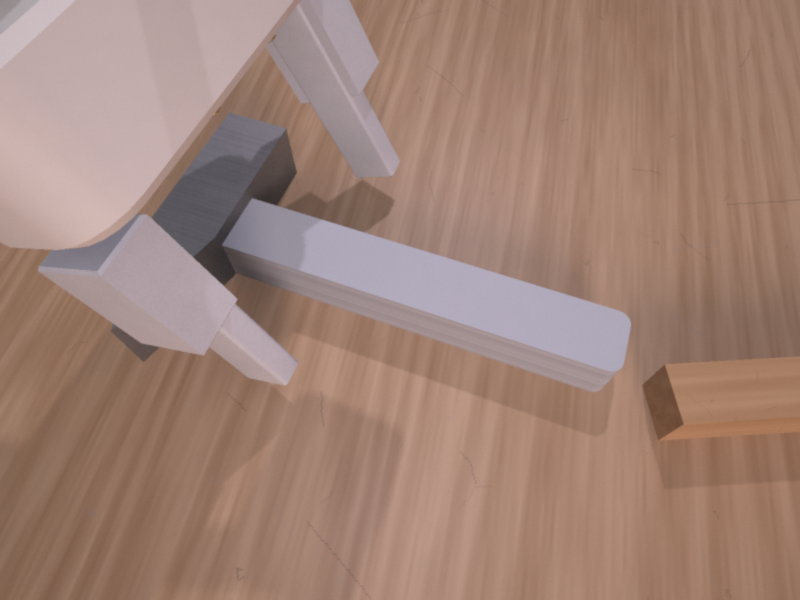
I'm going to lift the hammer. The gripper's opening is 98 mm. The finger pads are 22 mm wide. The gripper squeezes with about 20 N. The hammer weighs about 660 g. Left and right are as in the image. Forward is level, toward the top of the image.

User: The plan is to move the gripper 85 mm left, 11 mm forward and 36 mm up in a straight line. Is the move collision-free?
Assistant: No
